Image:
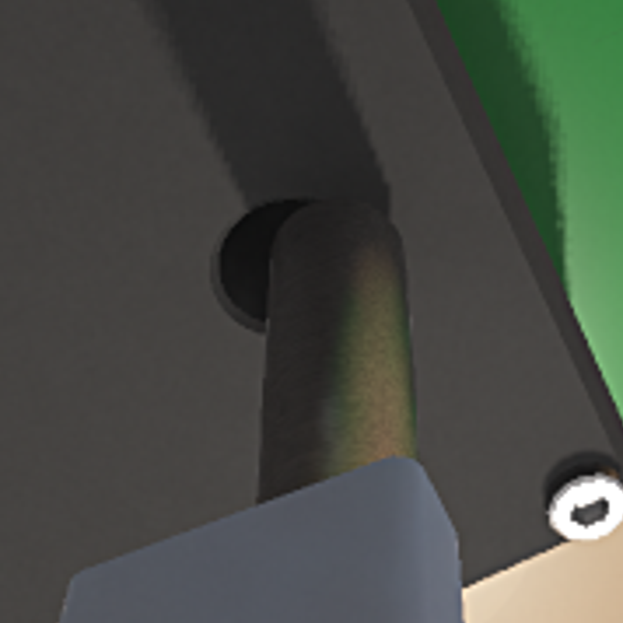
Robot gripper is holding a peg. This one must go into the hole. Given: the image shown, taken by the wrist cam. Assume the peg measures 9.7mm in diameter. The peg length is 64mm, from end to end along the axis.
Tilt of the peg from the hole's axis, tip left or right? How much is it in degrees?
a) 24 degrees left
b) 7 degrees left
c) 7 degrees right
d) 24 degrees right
c
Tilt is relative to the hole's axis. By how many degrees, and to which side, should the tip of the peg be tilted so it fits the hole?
7° to the left
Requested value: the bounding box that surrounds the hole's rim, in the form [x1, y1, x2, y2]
[219, 205, 357, 328]
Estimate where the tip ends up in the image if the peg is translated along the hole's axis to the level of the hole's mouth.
(335, 244)
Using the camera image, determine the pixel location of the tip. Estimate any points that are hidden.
(338, 255)
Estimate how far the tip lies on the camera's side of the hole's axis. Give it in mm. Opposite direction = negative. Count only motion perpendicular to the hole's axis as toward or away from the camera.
1.0
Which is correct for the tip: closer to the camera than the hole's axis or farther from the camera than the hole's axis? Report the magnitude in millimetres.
1.0 mm closer
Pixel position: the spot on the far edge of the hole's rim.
(304, 326)
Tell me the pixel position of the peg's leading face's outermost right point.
(393, 244)
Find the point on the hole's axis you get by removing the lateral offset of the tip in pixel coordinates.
(291, 280)
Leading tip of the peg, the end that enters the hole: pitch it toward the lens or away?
Toward the lens
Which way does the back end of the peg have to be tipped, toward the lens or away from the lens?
Away from the lens
